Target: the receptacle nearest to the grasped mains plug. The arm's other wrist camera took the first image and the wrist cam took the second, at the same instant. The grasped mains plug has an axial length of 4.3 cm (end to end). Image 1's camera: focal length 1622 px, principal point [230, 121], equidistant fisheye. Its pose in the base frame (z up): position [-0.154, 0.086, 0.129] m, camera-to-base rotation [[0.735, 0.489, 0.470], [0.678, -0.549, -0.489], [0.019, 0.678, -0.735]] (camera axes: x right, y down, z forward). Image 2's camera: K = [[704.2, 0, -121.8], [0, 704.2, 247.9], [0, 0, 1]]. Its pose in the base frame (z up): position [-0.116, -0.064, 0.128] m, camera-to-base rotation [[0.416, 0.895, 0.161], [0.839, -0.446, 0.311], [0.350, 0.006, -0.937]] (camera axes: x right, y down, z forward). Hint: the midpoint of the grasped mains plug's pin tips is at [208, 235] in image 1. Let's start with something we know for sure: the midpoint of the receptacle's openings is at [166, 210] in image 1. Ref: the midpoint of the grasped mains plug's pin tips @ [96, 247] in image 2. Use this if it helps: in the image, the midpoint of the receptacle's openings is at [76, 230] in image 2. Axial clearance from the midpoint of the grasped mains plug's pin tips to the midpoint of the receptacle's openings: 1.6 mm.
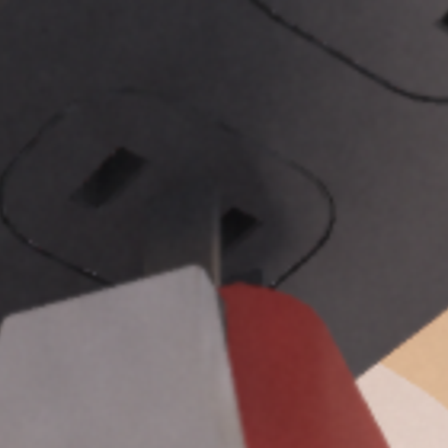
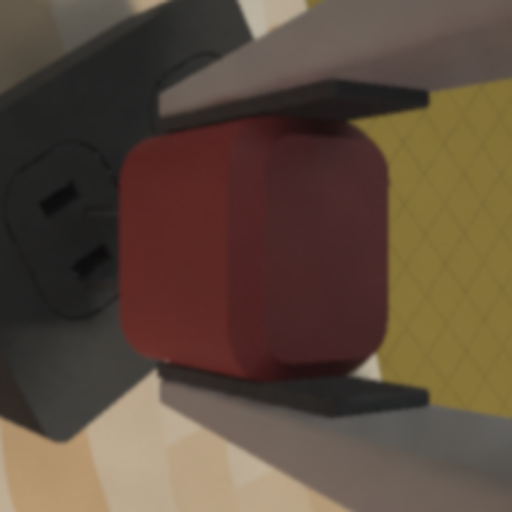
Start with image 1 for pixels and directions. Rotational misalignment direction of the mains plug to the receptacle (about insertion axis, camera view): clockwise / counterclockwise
clockwise
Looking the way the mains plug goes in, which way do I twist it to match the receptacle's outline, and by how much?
Counterclockwise, 31°
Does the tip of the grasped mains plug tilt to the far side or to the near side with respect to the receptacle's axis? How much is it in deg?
0 deg
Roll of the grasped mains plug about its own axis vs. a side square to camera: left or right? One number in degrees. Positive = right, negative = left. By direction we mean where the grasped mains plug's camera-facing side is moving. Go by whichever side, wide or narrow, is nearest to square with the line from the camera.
-21
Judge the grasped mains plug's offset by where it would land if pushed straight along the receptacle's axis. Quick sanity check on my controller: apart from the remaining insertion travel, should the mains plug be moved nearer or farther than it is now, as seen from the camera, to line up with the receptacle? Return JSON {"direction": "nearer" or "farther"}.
{"direction": "nearer"}
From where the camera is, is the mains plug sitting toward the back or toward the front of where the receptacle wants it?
back
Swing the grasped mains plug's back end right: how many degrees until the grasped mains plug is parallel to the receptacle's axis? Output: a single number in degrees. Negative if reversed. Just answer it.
0
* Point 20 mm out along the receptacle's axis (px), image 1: [164, 383]
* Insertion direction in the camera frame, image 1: [-0.02, -0.68, 0.73]
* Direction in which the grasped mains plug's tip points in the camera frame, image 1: [-0.02, -0.68, 0.73]
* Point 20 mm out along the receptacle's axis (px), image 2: [159, 228]
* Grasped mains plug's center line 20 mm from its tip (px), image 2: [183, 247]
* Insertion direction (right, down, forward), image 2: [-0.35, -0.01, 0.94]
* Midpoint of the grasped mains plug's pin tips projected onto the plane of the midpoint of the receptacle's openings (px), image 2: [90, 247]
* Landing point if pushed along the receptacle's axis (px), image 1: [207, 222]
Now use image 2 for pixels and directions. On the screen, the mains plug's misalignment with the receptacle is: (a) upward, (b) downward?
(b) downward
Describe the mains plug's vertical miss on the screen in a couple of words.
Too far down
